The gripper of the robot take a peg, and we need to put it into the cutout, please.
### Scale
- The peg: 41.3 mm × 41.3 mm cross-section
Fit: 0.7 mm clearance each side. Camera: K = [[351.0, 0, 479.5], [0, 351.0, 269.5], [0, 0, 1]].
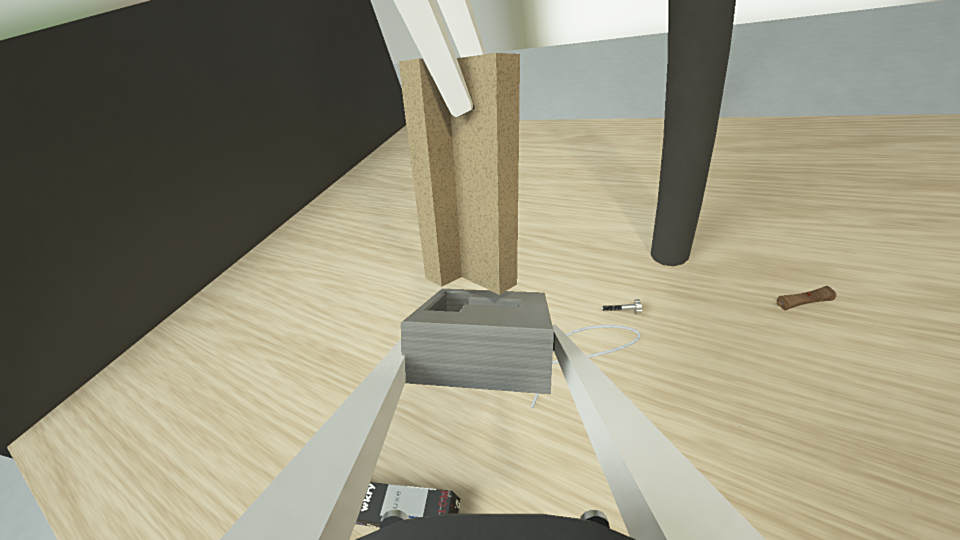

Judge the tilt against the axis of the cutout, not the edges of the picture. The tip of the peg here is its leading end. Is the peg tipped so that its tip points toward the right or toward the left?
Its tip points toward the right.
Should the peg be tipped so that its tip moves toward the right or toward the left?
Its tip should move toward the left.
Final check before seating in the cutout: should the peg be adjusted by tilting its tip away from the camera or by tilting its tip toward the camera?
It should be adjusted by tilting its tip 19° toward the camera.
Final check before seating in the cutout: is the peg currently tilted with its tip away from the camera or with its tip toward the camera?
It is tilted with its tip 19° away from the camera.
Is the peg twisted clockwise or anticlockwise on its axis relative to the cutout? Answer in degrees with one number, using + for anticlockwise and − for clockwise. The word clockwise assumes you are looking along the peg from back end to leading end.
-38
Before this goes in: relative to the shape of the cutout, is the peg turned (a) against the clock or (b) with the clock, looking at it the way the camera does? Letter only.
b
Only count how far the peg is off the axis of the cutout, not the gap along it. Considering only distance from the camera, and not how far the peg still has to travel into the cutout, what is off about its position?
It is too far from the camera
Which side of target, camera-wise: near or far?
Far.
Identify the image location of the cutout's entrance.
(477, 301)
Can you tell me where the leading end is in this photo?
(479, 276)
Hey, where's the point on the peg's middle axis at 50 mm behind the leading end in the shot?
(475, 183)
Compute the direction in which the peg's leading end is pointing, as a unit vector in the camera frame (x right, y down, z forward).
[0.04, 0.89, 0.46]
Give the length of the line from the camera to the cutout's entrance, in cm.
18.1 cm
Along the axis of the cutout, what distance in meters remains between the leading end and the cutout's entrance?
0.011 m
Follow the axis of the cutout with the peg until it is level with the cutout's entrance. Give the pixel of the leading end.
(479, 296)
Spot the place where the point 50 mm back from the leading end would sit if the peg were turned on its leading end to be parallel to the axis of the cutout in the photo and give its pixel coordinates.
(480, 181)
